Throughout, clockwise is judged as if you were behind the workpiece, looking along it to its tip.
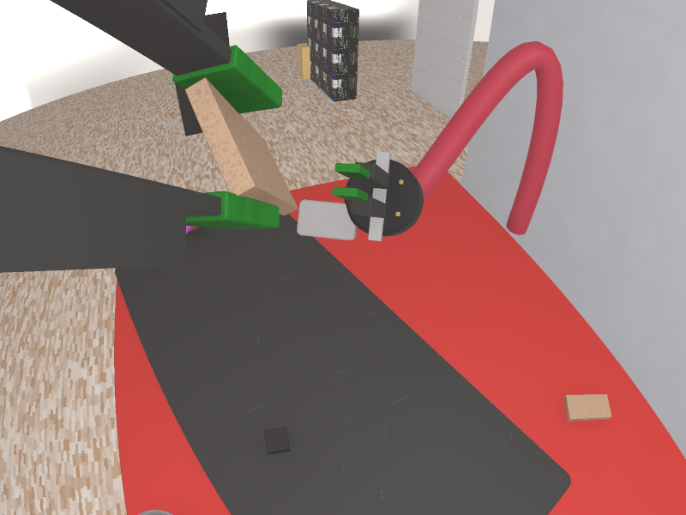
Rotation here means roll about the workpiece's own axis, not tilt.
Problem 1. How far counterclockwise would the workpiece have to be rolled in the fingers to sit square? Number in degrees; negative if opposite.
-26.5
